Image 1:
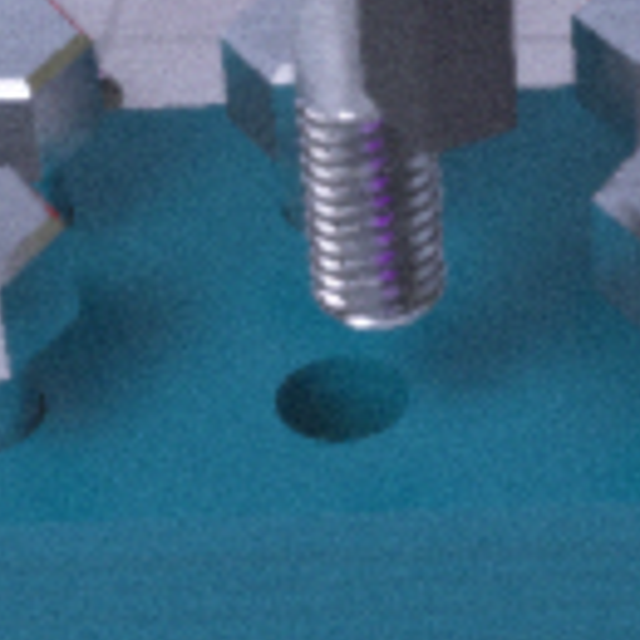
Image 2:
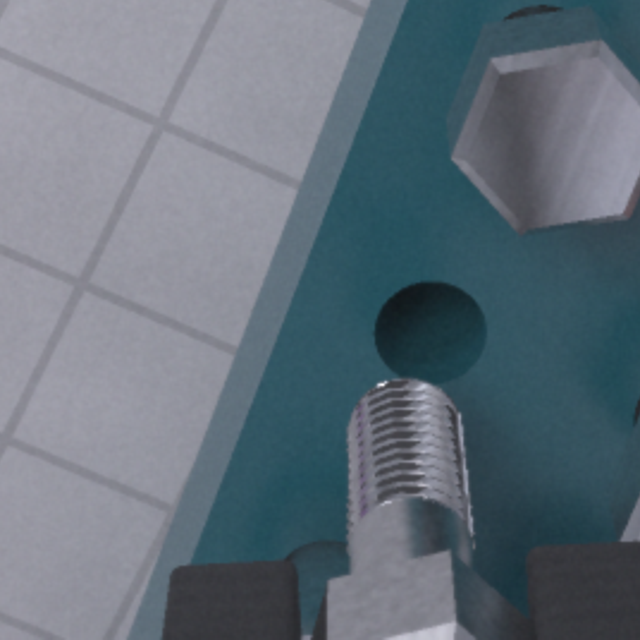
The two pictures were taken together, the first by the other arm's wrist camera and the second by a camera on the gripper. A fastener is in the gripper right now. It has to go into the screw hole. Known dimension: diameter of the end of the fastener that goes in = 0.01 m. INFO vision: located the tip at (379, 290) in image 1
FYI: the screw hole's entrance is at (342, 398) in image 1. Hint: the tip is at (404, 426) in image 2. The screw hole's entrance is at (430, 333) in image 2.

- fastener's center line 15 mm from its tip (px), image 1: (366, 120)
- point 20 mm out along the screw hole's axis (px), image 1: (324, 183)
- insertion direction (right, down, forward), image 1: [0.12, 0.81, 0.58]
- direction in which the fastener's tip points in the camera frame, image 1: [0.12, 0.81, 0.58]
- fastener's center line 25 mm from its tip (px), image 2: (414, 605)
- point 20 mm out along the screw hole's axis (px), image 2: (440, 453)
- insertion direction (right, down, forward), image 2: [-0.01, -0.23, 0.97]
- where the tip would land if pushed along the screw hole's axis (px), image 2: (401, 360)
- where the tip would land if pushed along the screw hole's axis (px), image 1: (387, 409)

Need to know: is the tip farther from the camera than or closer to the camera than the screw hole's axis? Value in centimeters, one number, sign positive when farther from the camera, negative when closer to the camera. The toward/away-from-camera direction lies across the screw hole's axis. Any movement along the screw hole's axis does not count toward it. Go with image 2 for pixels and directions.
0.25

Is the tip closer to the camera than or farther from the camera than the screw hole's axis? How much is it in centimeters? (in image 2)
farther, 0.25 cm

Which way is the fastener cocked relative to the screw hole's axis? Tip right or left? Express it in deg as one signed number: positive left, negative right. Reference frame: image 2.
0

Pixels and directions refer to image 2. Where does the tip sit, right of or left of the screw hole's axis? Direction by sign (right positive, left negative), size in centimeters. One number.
-0.29

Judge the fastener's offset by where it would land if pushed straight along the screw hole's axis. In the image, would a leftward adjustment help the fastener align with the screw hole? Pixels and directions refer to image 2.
No
